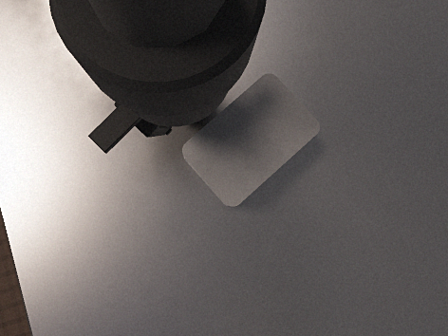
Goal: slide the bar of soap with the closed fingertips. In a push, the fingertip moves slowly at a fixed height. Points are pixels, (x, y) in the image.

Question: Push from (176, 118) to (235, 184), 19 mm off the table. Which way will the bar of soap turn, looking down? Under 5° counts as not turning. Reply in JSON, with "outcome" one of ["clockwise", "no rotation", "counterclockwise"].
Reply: {"outcome": "counterclockwise"}
